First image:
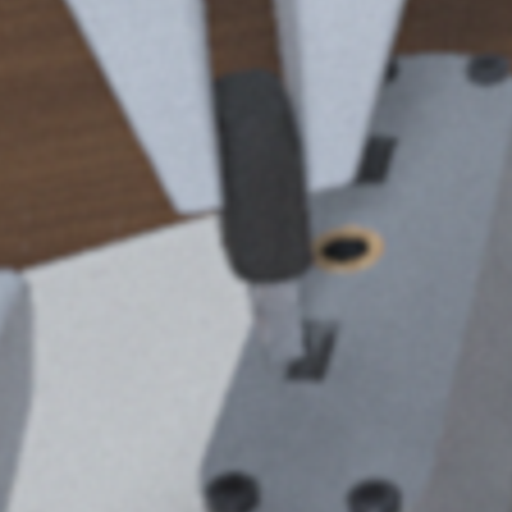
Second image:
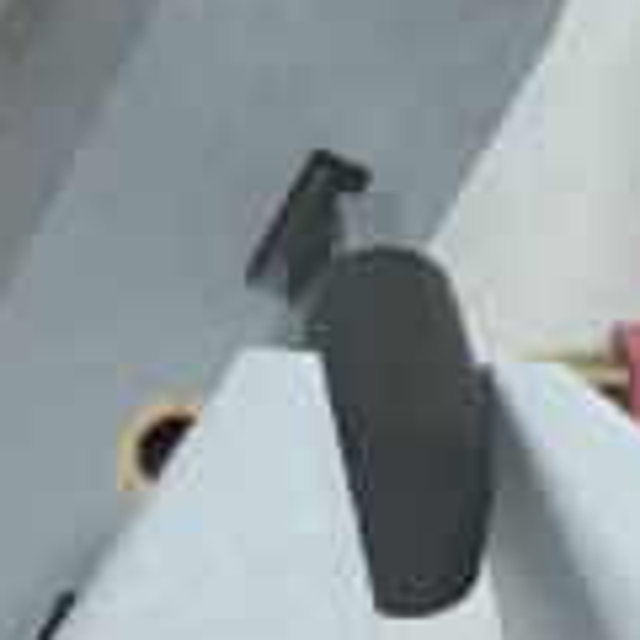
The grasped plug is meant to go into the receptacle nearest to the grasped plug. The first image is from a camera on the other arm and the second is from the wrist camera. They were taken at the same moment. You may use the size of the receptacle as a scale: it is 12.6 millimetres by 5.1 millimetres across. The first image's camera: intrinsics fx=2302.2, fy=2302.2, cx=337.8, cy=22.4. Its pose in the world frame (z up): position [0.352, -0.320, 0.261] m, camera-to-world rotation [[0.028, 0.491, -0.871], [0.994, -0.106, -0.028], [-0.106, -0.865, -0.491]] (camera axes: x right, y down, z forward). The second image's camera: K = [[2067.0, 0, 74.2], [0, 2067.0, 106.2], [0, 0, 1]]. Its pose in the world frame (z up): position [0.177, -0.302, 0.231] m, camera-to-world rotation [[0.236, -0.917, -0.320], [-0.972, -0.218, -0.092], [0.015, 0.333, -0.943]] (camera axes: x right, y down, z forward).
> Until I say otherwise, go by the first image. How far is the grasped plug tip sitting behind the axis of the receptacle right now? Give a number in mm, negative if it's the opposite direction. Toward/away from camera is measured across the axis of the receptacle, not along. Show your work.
The first image: tip at (276, 336), receptacle at (313, 350)
The second image: tip at (359, 264), receptacle at (306, 228)
Let g be the gap along the axis, d the offset away from the first image's camera, and s the offset to the right in the first image
s ≈ -4.3 mm
In the first image it looks 2.3 mm out along the axis: 0.79 g + 0.61 d + 0.01 s = 2.3
In the second image it looks 3.8 mm out along the axis: 0.41 g + 0.81 d - 0.42 s = 3.8
Solving: g = 1.7 mm, d = 1.6 mm
So: +1.6
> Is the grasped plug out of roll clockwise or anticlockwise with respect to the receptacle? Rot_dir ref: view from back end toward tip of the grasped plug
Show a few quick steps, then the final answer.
Across its tip, its midline runs from (259, 340) to (294, 333)
Matched to the receptacle, that would run from (259, 335) to (294, 337)
So it's rolled about 25° anticlockwise
So: anticlockwise
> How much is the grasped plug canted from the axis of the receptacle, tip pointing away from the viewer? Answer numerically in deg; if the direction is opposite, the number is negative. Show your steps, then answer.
If it were straight, the grasped plug would be seen about 53° from end-on
It's seen about 58° from end-on
Its back end leans 58 - 53 = 5° away from the viewer, so its tip points toward the viewer
So: -5
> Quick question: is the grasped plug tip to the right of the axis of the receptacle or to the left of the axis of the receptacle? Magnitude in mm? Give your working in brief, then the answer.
Tip at (276, 336), receptacle at (313, 350)
Gap along the axis ≈ 1.8 mm
Pushed straight in, it lands at (278, 347)
Its miss has a component of 34.1 px to the left
Scale that way ≈ 7.99 px/mm
Offset = 34.1 / 7.99 = 4.3 mm
So: left, 4.3 mm
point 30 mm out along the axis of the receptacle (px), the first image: (284, 149)
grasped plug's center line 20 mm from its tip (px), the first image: (260, 197)
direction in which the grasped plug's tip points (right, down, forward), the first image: [0.09, 0.90, 0.42]
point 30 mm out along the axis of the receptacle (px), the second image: (363, 413)
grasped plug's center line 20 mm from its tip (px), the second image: (388, 404)
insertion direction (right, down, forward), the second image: [-0.01, -0.33, 0.94]
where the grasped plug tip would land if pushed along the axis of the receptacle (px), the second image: (356, 254)
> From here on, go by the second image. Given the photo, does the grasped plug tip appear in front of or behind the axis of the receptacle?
behind
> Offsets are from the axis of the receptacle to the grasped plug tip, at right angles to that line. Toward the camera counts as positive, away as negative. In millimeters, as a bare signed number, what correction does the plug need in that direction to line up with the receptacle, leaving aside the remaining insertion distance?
3.4
